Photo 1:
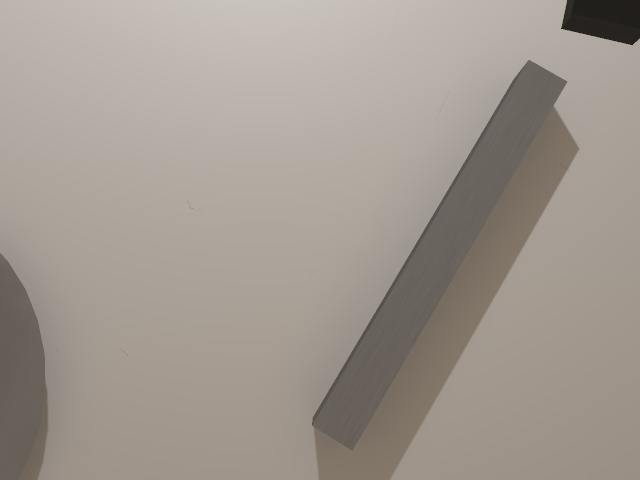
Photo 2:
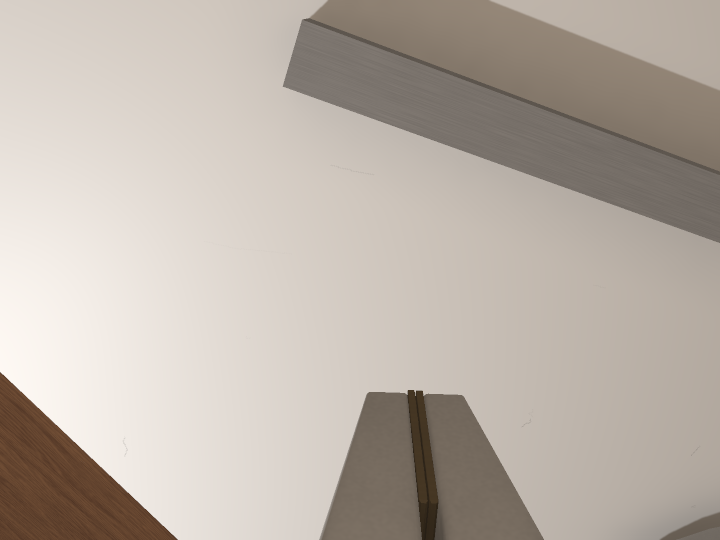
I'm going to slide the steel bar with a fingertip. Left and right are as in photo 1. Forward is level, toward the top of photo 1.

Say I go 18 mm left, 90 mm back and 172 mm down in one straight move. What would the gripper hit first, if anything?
The steel bar
